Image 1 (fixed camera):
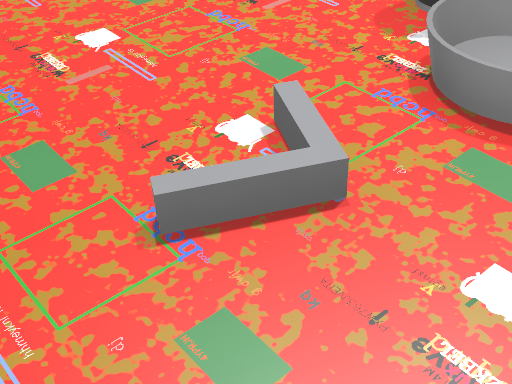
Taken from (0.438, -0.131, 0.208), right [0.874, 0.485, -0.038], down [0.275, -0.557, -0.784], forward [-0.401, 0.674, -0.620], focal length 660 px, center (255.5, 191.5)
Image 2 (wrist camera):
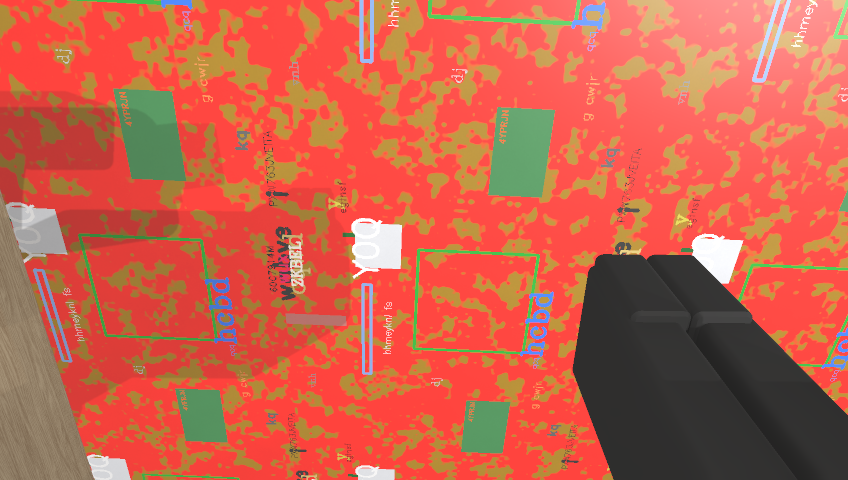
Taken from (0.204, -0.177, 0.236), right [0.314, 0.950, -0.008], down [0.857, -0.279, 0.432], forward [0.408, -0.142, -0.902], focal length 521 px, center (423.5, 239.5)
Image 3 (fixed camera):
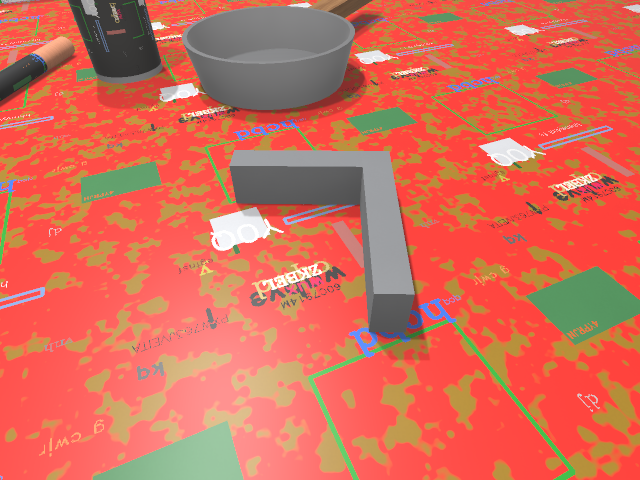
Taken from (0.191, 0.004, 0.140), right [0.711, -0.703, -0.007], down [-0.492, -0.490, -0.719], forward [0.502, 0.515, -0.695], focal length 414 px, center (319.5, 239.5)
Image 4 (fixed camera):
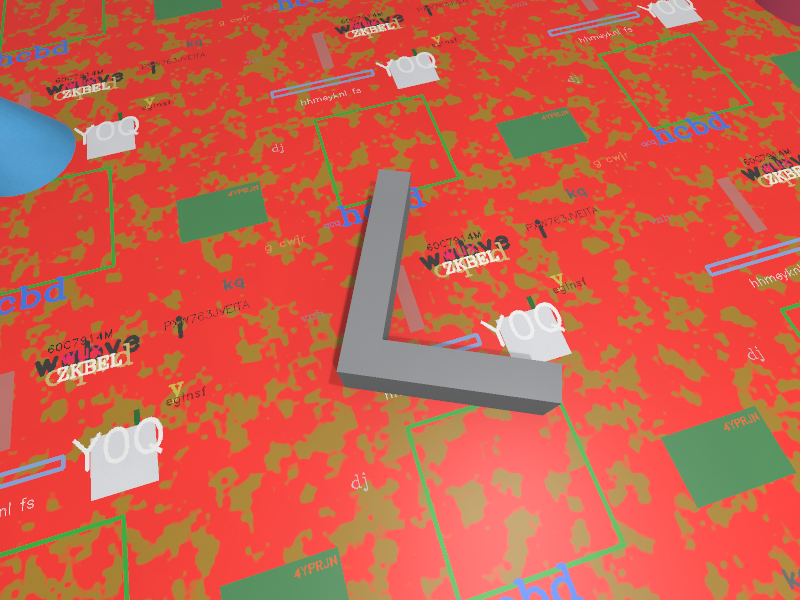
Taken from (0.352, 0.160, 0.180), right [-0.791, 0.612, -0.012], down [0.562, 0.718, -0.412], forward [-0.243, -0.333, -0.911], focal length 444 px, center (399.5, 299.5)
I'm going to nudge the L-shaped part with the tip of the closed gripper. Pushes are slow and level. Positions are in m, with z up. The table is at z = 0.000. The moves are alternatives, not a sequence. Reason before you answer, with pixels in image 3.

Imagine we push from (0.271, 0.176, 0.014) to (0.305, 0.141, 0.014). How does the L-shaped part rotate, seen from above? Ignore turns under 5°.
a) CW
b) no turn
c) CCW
Center of mass: (343, 206)
Path: (198, 175) to (291, 175)
Looking along the push, its line passes 0.022 m left of the center of mass.
Pushing on the left turns it clockwise.
Answer: a

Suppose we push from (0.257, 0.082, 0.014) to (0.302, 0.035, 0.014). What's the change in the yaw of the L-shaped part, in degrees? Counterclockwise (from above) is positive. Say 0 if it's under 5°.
Center of mass: (343, 206)
Path: (302, 290) to (471, 292)
Looking along the push, its line passes 0.054 m right of the center of mass.
Pushing on the right turns it counterclockwise.
Answer: 36
